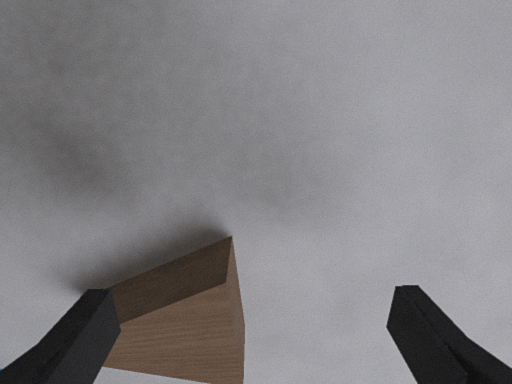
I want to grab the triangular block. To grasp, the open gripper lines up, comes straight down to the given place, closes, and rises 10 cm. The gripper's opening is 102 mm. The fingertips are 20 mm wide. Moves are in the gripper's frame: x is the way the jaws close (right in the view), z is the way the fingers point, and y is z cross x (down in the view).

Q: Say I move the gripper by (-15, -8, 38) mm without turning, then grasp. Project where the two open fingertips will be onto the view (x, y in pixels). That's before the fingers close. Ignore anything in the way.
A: (119, 238) and (326, 236)

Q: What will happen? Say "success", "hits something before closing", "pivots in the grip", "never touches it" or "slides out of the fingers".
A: never touches it

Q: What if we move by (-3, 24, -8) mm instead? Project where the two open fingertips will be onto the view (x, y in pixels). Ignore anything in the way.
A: (110, 376) and (380, 372)

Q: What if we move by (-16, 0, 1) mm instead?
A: (75, 308) and (346, 305)
